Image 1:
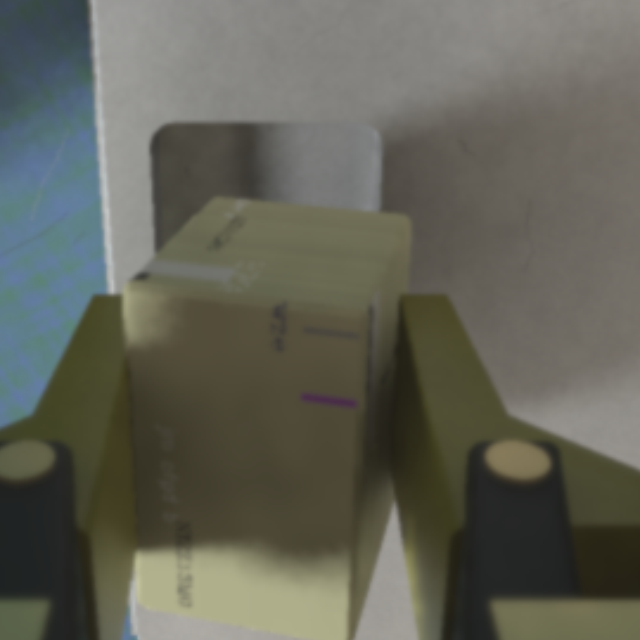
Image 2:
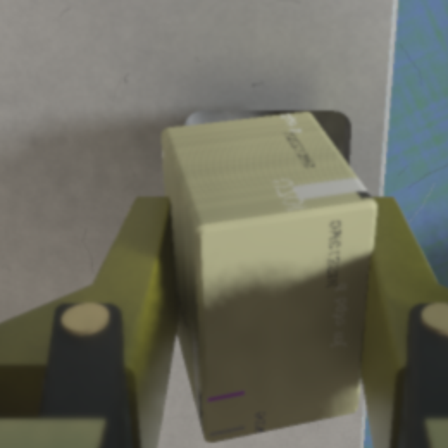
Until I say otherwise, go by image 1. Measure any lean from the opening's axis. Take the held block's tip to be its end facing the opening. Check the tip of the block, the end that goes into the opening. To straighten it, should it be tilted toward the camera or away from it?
Toward the camera
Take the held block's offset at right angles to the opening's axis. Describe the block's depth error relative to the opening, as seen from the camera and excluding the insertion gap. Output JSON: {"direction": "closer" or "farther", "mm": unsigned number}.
{"direction": "farther", "mm": 5}
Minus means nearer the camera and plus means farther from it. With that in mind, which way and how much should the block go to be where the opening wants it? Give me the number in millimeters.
-5 mm
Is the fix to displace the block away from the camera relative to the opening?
No
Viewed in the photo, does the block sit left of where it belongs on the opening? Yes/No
No
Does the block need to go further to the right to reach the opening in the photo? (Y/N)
N
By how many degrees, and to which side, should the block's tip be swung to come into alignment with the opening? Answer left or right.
15 degrees, left
